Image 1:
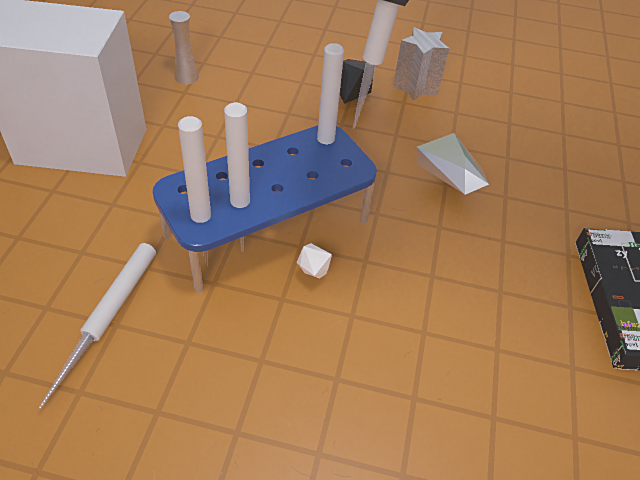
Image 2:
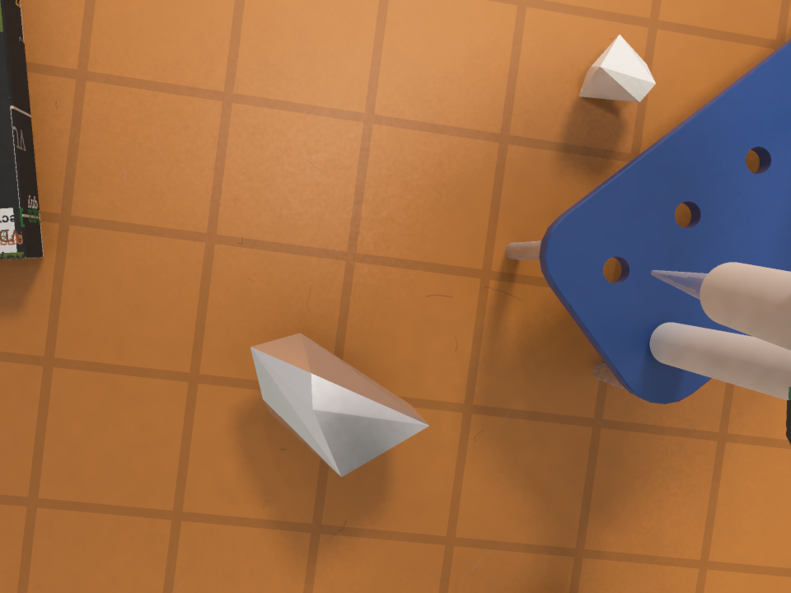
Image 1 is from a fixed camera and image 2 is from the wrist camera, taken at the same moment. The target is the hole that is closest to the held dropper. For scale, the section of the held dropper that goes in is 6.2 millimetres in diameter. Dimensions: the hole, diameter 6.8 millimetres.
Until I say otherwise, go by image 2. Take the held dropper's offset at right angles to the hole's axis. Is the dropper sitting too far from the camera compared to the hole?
No
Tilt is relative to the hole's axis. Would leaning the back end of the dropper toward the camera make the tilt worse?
Yes
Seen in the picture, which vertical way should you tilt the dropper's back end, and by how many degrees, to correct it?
Up, 4°
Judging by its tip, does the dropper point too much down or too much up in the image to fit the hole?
up
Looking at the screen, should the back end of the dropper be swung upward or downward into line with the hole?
upward
